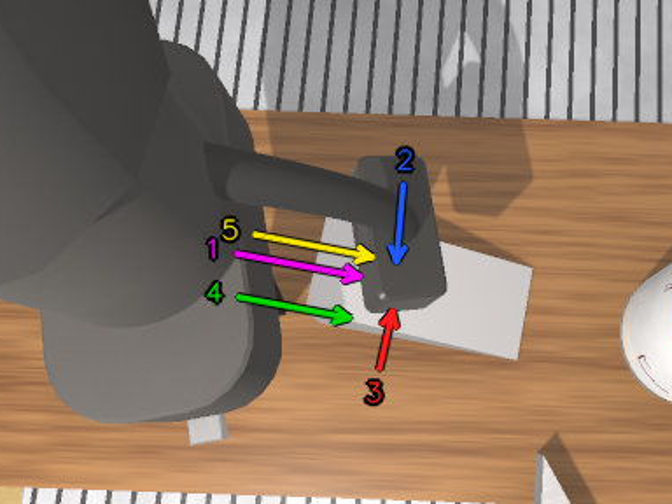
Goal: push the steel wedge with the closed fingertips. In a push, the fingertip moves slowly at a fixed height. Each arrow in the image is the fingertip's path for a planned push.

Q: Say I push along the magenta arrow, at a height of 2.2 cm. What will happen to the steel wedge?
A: It slides along with almost no turn.

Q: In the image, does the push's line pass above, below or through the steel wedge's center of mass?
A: Through it

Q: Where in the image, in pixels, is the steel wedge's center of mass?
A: (397, 285)

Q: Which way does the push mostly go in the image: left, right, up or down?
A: right

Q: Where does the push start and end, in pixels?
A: From (237, 253) to (359, 276)
